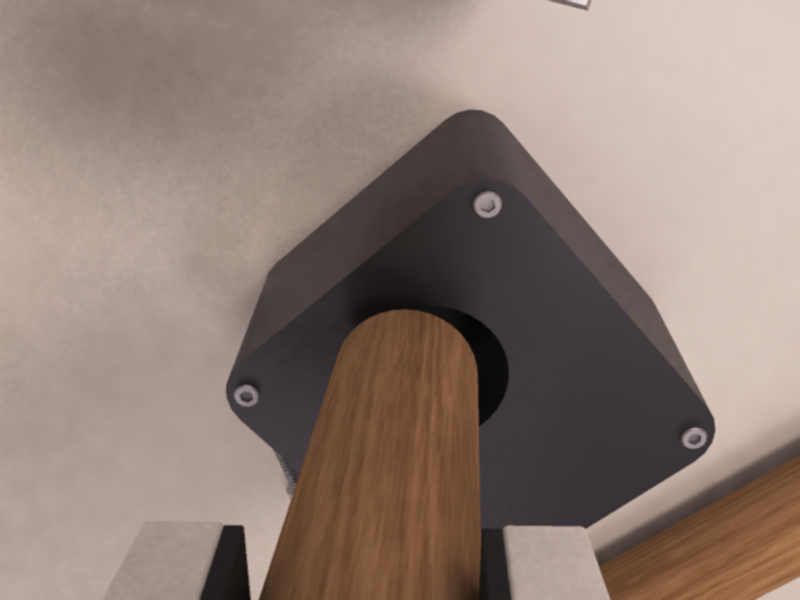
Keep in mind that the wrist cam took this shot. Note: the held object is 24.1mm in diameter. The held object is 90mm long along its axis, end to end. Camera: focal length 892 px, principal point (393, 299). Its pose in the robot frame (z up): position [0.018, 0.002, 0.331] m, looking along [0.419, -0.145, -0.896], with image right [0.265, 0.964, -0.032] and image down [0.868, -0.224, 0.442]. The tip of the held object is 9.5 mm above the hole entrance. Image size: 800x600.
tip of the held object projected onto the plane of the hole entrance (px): (407, 343)

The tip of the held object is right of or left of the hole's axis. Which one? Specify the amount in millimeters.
left, 4 mm

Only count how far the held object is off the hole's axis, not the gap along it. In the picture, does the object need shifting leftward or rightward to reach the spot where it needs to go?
It needs shifting rightward.

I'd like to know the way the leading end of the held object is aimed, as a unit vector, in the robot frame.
[0.10, 0.02, -1.00]

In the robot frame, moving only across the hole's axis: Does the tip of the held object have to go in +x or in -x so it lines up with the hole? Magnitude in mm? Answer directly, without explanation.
+x, 8 mm
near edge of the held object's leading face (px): (407, 316)
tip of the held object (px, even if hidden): (406, 370)

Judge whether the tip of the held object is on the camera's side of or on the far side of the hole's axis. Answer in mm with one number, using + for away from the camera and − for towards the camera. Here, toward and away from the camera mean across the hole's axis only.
-7
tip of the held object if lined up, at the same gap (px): (430, 404)
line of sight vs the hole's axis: 31.1 degrees
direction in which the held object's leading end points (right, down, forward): [0.08, -0.36, 0.93]

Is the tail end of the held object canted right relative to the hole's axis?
no

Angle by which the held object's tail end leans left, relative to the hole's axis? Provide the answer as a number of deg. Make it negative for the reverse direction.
+2.7

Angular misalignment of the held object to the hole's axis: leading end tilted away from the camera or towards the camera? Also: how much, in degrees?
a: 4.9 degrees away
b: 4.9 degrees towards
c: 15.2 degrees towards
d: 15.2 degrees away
a

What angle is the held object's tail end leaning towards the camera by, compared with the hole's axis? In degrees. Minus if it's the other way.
+4.9
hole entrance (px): (429, 376)

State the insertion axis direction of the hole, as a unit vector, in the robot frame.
[0.00, 0.00, -1.00]

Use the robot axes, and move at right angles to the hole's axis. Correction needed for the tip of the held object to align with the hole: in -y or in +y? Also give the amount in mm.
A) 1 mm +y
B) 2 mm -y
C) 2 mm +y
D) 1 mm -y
C
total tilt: 5.6 degrees
